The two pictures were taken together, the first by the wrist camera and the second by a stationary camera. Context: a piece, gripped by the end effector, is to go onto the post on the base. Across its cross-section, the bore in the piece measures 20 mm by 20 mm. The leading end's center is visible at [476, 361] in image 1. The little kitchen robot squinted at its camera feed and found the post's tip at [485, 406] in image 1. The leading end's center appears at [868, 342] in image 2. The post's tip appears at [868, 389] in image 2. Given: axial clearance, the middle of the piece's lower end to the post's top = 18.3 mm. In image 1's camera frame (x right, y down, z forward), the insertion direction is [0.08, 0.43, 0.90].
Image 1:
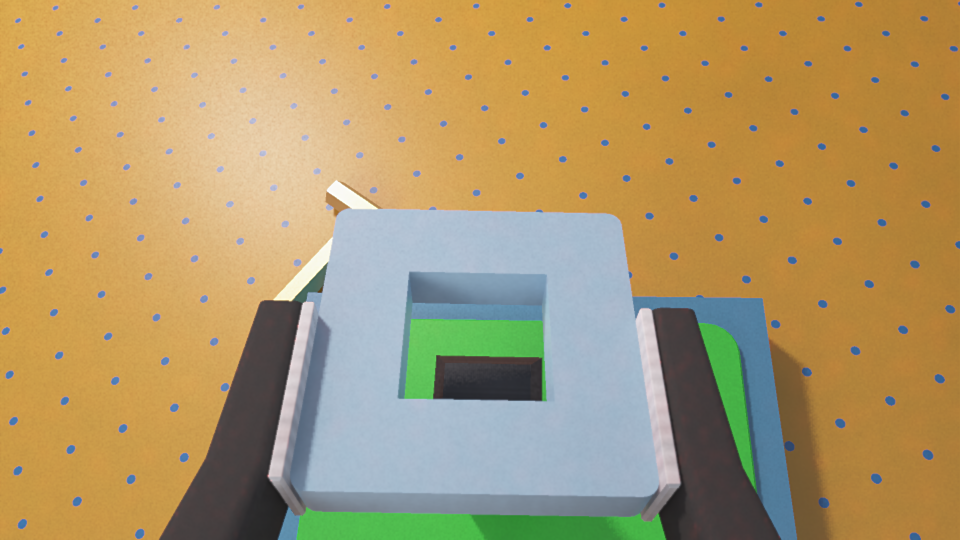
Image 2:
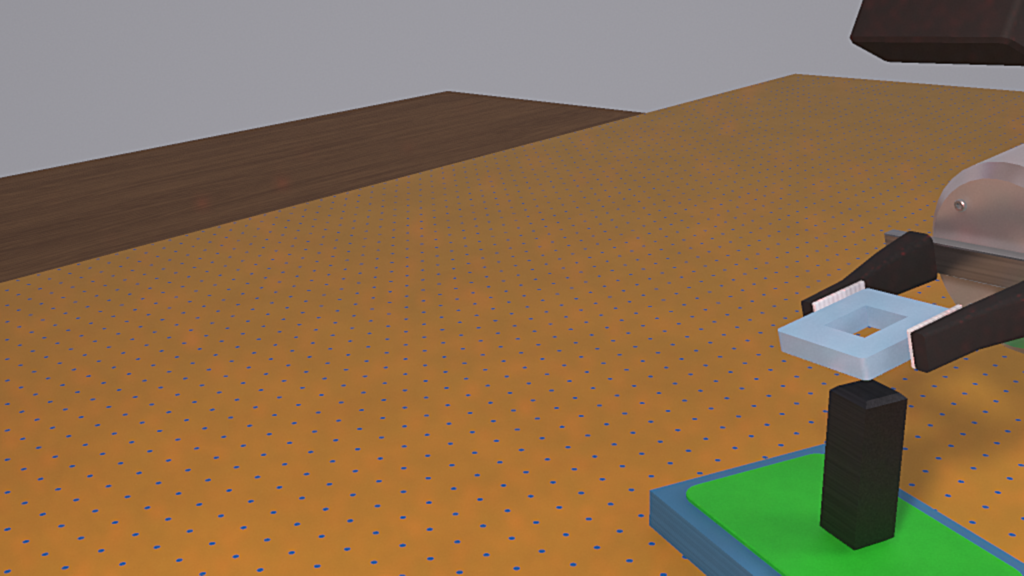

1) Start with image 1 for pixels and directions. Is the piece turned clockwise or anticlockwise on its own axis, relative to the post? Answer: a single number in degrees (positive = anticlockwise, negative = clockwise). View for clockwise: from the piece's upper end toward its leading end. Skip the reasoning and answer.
2
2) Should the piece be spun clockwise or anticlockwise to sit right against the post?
clockwise
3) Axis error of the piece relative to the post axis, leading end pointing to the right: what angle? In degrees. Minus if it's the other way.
-6
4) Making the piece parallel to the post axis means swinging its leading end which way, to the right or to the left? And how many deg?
6 deg right
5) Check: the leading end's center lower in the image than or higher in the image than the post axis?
Higher
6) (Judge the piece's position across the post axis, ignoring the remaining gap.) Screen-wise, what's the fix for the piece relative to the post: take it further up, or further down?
Take it further down on the screen.
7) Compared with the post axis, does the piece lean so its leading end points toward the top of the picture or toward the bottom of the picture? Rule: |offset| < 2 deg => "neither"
Down
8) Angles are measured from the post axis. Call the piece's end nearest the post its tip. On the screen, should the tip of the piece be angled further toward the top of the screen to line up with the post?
Yes
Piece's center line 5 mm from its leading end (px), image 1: [476, 344]
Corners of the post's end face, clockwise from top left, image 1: [445, 362], [530, 364], [529, 452], [438, 449]
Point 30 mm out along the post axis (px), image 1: [469, 349]
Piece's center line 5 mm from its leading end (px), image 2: [866, 329]
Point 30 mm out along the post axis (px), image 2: [875, 310]
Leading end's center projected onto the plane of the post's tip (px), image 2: [864, 390]
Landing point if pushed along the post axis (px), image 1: [485, 394]
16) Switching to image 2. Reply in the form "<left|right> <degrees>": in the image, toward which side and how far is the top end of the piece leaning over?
left 12
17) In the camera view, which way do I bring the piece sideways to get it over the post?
To the right
